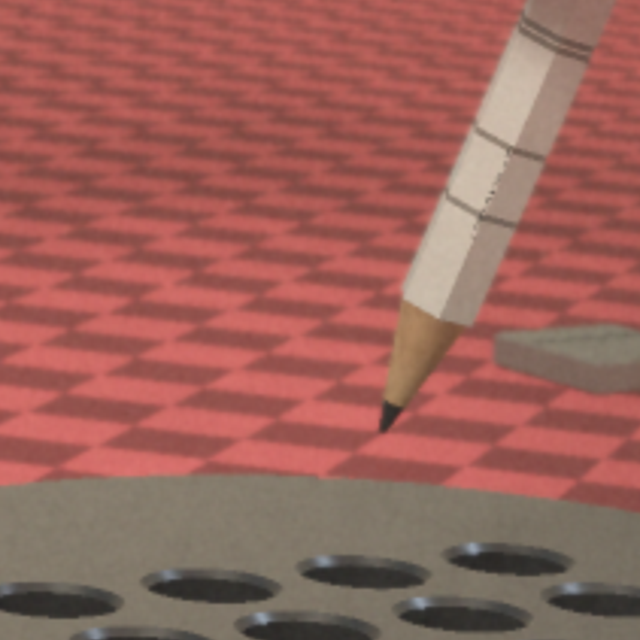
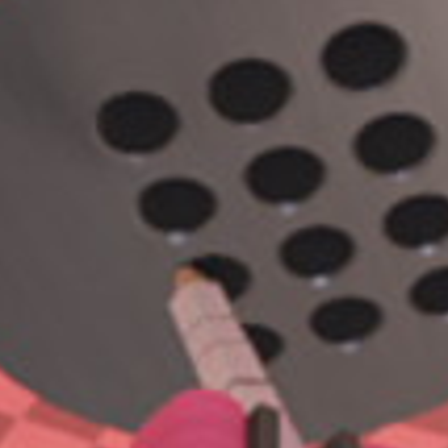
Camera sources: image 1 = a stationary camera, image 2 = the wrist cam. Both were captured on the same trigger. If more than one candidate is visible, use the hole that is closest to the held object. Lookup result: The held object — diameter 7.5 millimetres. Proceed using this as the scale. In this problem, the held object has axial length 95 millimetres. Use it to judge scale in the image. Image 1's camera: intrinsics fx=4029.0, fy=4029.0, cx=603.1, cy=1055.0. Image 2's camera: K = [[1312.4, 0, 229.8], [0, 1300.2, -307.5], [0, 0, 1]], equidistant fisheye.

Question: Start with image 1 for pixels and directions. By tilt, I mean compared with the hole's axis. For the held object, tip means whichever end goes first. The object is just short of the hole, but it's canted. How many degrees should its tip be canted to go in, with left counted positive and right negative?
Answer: -19.6°

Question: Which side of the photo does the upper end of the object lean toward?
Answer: The right.

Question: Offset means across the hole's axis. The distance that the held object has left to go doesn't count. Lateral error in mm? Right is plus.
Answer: 1 mm

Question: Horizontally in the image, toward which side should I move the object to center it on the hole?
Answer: The left.

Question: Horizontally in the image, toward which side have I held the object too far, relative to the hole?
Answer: The right.

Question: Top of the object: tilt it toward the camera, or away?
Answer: Away

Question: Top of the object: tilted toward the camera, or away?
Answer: Toward

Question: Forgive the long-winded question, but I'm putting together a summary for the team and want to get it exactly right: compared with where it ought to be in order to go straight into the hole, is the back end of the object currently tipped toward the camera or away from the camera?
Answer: Toward
